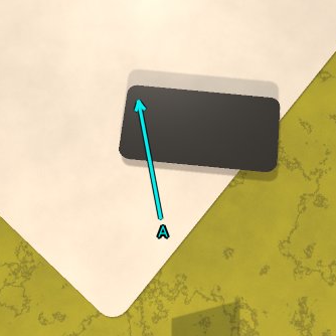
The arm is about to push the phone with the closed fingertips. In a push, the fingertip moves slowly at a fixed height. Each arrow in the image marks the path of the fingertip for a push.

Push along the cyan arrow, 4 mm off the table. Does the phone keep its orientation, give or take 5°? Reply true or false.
false
